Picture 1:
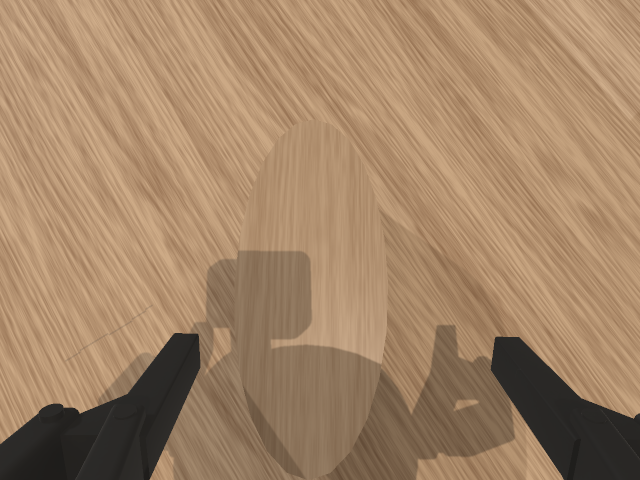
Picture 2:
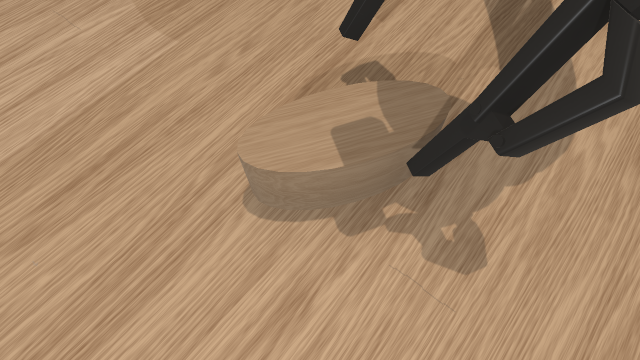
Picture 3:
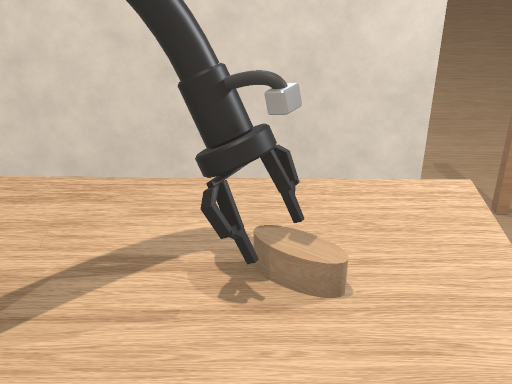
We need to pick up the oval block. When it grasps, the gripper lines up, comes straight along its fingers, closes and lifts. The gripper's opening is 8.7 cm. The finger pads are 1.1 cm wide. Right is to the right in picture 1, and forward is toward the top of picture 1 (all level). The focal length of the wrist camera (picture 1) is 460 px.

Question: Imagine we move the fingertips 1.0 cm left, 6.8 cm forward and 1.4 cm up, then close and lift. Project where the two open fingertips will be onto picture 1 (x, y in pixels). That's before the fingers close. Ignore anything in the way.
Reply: [170, 118] and [457, 122]

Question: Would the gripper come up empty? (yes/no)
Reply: yes
